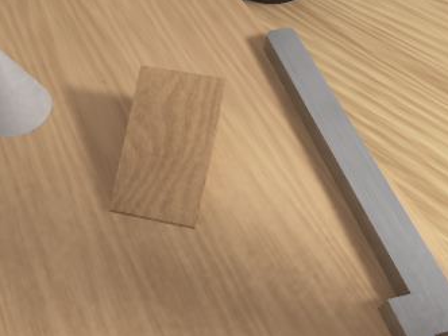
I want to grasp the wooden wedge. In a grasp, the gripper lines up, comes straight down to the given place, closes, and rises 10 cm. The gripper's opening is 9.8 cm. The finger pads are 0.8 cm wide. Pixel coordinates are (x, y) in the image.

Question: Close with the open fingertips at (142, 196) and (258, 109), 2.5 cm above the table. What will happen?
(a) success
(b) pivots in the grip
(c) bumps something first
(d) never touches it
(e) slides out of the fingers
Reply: e
